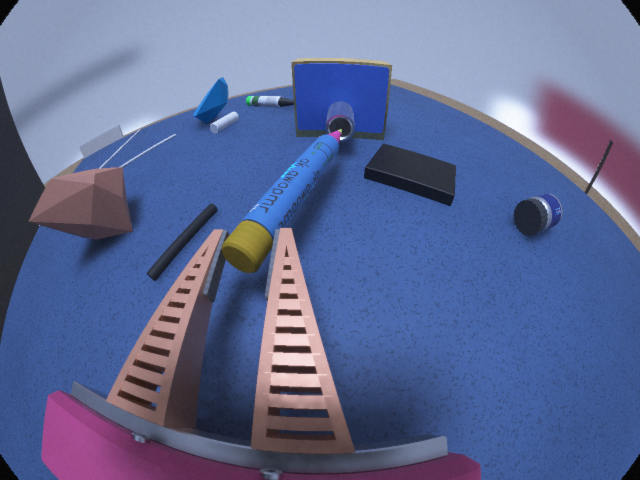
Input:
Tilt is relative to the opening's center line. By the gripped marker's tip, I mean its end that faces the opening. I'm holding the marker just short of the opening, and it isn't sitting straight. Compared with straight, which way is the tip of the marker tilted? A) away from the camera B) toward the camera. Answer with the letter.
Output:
A
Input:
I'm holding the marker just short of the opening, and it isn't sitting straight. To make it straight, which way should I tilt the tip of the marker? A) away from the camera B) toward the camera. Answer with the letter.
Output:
B
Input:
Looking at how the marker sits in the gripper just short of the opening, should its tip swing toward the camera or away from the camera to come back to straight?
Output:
Its tip should swing 1.9° toward the camera.
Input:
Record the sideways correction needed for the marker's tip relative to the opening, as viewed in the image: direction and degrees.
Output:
Left, 15.1°
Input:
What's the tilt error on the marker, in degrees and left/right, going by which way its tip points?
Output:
15.1° right
